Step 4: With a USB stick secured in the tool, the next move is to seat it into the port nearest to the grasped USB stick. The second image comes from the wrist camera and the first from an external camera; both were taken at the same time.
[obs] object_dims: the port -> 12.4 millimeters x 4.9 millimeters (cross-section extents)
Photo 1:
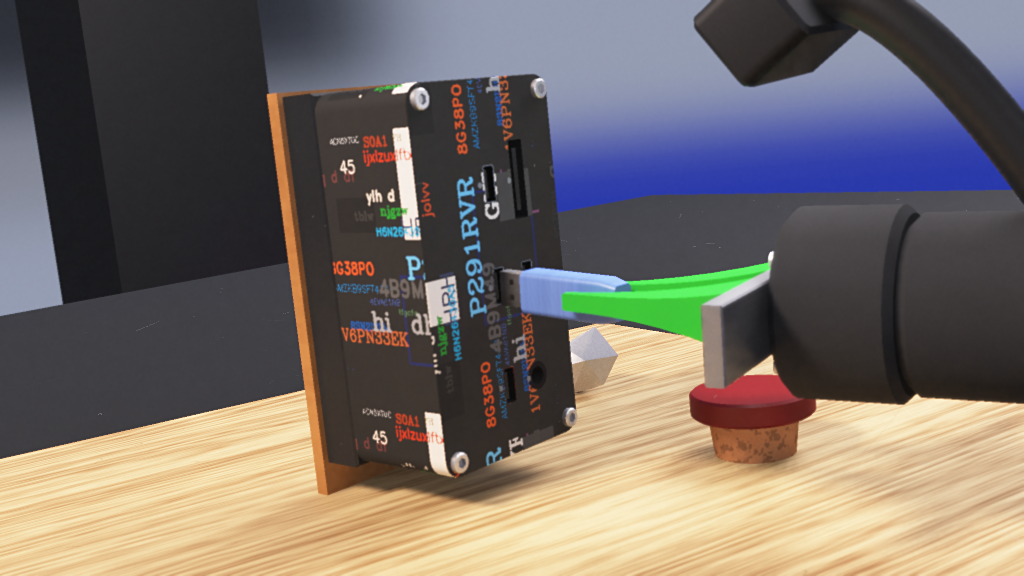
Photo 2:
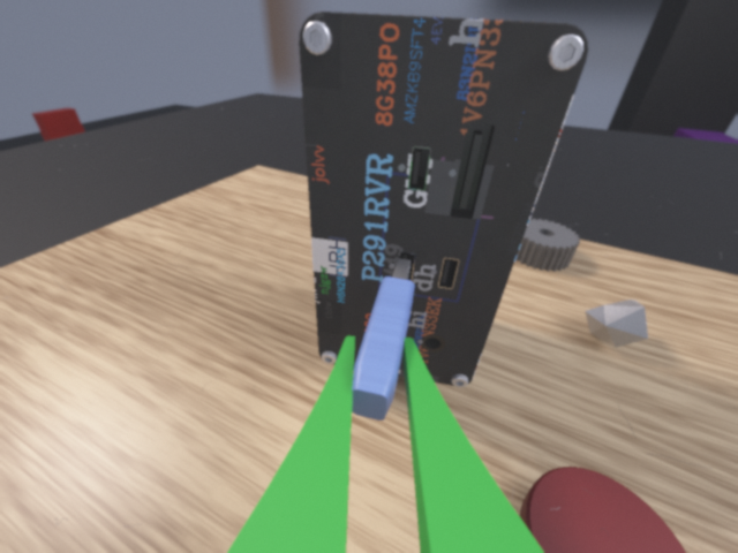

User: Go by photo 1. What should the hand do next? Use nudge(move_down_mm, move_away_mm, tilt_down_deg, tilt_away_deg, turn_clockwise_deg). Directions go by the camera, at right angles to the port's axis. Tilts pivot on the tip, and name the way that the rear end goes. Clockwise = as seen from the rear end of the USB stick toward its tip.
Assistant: nudge(-0.4, 0.9, -4, 2, 0)
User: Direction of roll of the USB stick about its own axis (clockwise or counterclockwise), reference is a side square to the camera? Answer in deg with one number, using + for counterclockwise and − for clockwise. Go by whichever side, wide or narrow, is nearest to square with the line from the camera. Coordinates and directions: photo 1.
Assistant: 15
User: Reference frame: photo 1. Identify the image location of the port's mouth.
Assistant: (499, 285)
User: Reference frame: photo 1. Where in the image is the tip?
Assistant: (504, 287)
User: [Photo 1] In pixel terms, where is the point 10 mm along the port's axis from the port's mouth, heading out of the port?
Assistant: (521, 286)
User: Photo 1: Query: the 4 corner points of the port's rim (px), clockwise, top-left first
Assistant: (493, 269), (502, 267), (506, 301), (497, 304)
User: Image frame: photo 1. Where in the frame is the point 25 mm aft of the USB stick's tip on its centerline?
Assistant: (558, 294)
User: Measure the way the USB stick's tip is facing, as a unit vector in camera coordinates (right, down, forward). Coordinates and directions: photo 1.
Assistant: [-0.72, -0.09, 0.68]
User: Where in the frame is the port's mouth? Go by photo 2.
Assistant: (406, 267)
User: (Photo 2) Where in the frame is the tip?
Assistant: (402, 272)
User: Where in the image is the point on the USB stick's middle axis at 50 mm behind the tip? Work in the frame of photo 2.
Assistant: (371, 396)
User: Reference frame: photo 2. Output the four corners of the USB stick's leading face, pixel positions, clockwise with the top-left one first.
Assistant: (397, 257), (410, 260), (407, 286), (395, 284)
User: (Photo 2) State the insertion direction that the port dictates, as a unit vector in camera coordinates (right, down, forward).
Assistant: [0.18, -0.57, 0.80]
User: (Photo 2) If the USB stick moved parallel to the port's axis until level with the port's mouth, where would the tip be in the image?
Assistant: (403, 268)
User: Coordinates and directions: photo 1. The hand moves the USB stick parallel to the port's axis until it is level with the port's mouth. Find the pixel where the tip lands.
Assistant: (498, 286)
